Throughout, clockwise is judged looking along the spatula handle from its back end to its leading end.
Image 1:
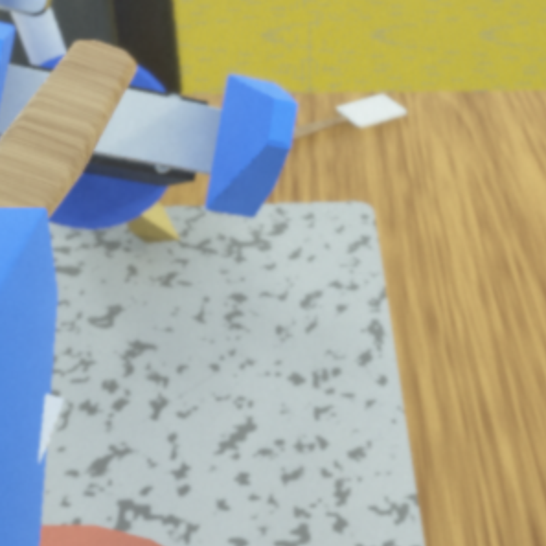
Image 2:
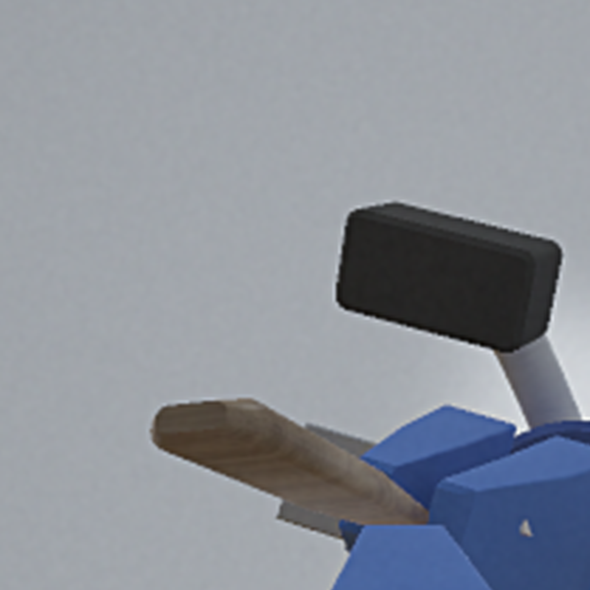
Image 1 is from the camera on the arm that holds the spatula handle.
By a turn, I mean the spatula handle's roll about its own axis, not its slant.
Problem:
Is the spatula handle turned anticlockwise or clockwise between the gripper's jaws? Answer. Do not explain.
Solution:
Clockwise

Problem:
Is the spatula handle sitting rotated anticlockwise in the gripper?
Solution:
No
